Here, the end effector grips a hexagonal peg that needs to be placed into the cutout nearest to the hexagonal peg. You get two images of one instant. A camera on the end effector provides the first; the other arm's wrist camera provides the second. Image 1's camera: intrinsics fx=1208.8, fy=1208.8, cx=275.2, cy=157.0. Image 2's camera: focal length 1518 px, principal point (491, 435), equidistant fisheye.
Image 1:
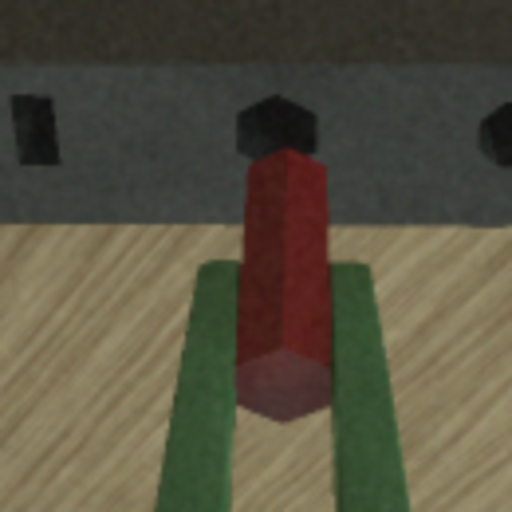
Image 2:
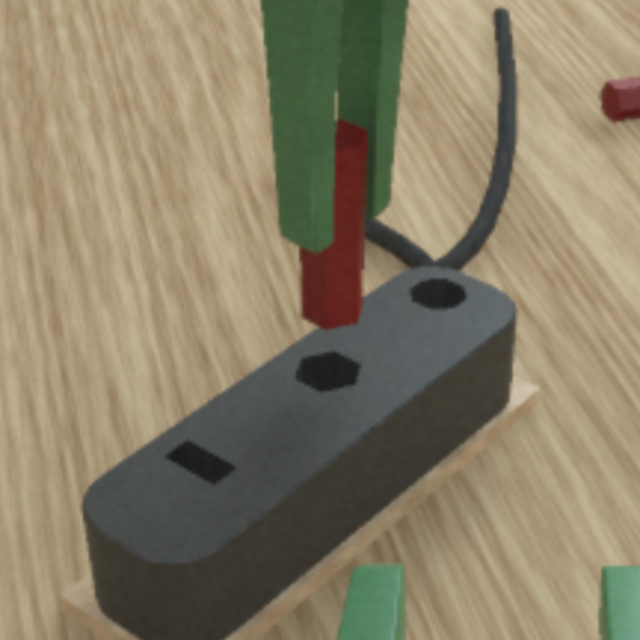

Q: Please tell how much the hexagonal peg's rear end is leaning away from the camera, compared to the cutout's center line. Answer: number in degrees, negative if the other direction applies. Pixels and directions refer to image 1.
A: 1.1
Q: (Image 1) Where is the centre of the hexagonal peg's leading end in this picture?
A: (287, 184)
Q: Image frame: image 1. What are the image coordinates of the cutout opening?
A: (276, 133)
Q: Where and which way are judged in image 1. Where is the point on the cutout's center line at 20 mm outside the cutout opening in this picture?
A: (274, 207)
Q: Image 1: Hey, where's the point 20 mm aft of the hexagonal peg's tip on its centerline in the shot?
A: (285, 270)
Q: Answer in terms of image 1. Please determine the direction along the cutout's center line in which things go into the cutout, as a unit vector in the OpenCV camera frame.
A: [0.01, -0.58, 0.81]
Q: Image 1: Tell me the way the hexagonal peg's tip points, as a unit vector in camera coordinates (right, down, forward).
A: [0.02, -0.60, 0.80]
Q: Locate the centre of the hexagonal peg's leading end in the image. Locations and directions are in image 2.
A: (331, 311)
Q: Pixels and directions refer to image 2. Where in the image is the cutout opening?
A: (327, 371)
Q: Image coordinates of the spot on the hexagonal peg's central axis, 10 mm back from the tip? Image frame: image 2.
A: (332, 271)
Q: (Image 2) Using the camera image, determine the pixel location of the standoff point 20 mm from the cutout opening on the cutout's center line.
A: (327, 294)
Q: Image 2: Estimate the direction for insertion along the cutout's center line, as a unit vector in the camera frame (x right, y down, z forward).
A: [-0.06, 0.78, 0.62]
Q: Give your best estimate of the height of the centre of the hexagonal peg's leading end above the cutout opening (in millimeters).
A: 14.6 mm
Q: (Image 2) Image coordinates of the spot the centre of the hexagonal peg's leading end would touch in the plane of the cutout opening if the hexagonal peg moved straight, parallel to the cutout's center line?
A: (332, 366)
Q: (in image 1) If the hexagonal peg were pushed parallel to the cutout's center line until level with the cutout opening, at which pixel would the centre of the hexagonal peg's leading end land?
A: (287, 131)
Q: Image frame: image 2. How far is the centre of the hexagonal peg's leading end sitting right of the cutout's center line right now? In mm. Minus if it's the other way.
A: 0.9
